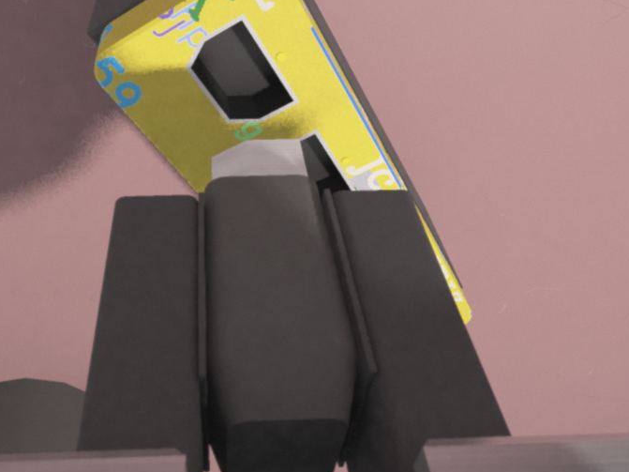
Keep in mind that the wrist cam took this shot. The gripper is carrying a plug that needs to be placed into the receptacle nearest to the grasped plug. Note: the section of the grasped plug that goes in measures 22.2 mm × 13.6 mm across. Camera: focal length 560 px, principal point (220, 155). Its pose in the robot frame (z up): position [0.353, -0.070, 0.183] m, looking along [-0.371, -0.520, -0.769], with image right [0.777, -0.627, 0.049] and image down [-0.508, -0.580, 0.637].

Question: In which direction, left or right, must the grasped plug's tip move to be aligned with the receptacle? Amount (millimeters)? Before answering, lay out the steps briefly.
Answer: Tip at (252, 190), receptacle at (239, 78)
Gap along the axis ≈ 33.1 mm
Pushed straight in, it lands at (238, 84)
Its miss has a component of 2.0 px left
Scale that way ≈ 4.71 px/mm
Offset = 2.0 / 4.71 = 0.4 mm
=> Right, 0.4 mm
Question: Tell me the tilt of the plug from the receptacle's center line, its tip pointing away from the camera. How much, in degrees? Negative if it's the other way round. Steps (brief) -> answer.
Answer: If it were straight, the plug would be seen about 44° from end-on
It's seen about 44° from end-on
Its rear end leans 44 - 44 = 0°
=> 0
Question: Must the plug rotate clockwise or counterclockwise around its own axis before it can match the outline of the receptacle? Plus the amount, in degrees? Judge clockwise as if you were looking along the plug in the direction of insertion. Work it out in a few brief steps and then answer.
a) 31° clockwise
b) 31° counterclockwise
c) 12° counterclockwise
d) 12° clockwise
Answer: Across its tip, its midline runs from (212, 191) to (293, 189)
Matched to the receptacle, that would run from (218, 206) to (289, 174)
So it's rolled about 31° clockwise
=> b
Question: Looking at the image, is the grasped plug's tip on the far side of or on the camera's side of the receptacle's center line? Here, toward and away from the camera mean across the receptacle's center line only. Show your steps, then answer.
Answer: Tip at (252, 190), receptacle at (239, 78)
Gap along the axis ≈ 33.1 mm
Pushed straight in, it lands at (238, 84)
Its miss has a component of 5.1 px away from the camera
Scale that way ≈ 4.0 px/mm
Offset = 5.1 / 4.0 = 1.3 mm
=> Far side
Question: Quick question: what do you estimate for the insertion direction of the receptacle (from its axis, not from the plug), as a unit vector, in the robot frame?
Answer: [0.00, 0.00, -1.00]
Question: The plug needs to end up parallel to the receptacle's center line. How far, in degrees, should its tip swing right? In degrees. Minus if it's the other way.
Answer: -1
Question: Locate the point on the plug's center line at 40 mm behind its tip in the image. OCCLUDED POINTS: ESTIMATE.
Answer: (279, 435)
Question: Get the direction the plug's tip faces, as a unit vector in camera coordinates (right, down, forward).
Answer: [-0.03, -0.64, 0.76]
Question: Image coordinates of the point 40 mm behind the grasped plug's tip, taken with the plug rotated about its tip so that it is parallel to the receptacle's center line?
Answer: (286, 433)
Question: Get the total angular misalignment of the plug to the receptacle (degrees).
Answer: 1°
